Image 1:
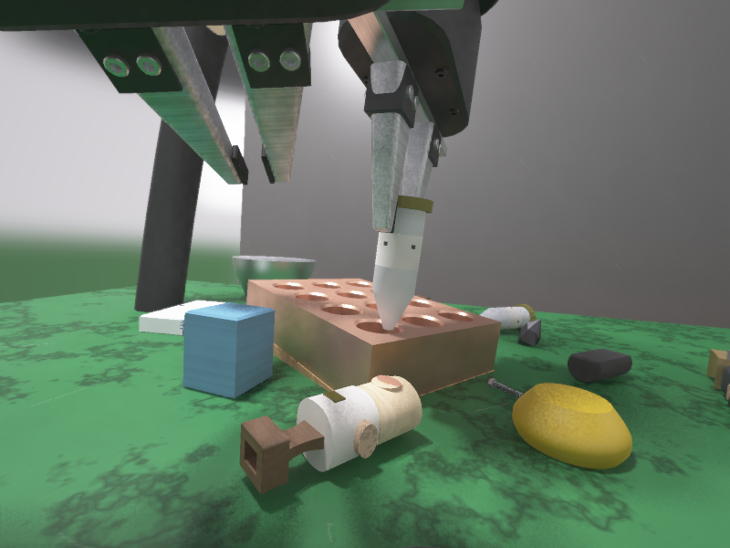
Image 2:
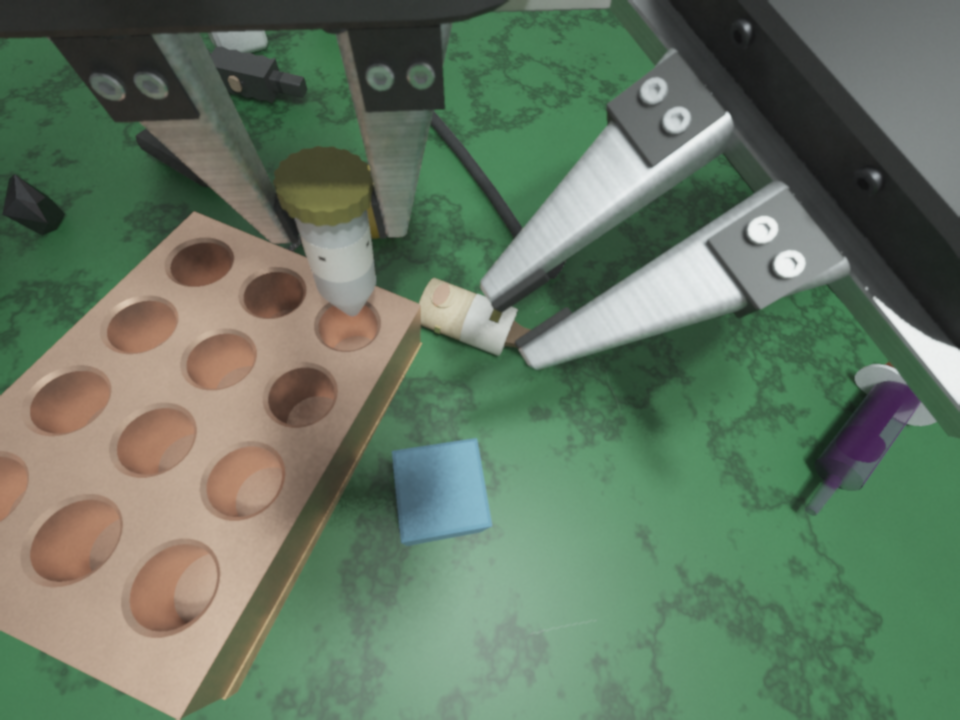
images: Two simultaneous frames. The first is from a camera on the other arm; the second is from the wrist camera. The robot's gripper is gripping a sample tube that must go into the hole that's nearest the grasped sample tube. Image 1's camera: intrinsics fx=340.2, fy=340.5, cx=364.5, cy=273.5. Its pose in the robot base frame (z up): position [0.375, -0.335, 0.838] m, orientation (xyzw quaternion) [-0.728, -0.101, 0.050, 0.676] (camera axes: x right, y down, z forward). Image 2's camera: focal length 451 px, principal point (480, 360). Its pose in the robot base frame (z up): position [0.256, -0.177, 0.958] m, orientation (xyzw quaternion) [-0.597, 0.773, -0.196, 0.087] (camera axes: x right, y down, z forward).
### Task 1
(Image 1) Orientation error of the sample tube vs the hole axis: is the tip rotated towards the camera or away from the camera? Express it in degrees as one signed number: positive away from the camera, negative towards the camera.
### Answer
0

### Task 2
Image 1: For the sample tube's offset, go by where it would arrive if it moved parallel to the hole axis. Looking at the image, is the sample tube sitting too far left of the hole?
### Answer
No

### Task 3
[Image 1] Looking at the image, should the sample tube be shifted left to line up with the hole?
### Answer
Yes

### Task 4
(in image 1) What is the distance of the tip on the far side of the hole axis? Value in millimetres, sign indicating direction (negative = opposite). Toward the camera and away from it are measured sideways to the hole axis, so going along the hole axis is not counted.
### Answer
-3.4

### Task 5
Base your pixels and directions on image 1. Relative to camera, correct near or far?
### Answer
Far
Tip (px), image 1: (388, 328)
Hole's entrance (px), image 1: (378, 325)
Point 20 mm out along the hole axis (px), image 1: (383, 287)
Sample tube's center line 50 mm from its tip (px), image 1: (401, 228)
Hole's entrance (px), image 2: (347, 323)
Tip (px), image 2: (352, 310)
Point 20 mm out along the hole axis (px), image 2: (340, 293)
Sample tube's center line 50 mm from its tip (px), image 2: (332, 216)
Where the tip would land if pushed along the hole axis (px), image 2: (352, 311)
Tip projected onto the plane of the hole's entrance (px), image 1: (388, 328)
